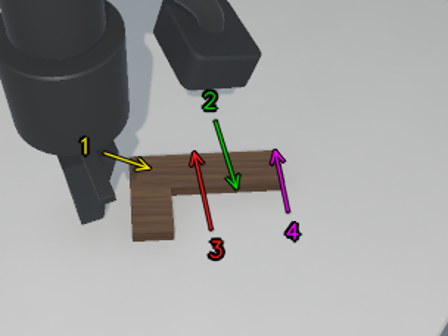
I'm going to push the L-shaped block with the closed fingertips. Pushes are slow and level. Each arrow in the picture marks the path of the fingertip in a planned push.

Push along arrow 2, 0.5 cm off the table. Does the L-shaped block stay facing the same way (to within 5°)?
No
